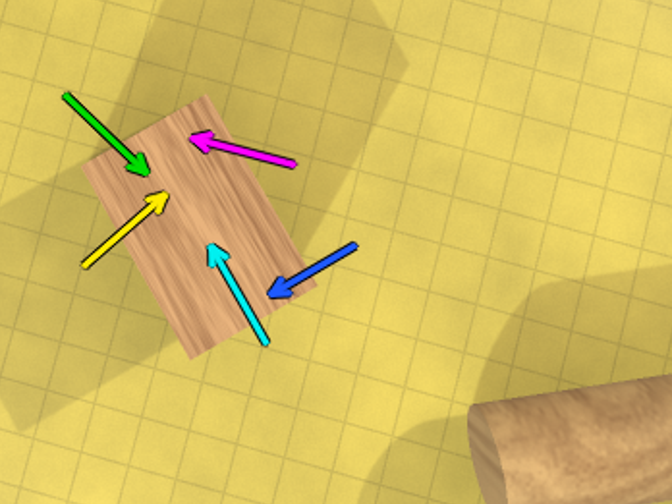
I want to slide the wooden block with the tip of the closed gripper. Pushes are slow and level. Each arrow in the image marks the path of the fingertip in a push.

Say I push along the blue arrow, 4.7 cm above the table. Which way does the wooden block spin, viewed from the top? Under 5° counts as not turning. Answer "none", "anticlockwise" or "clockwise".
clockwise
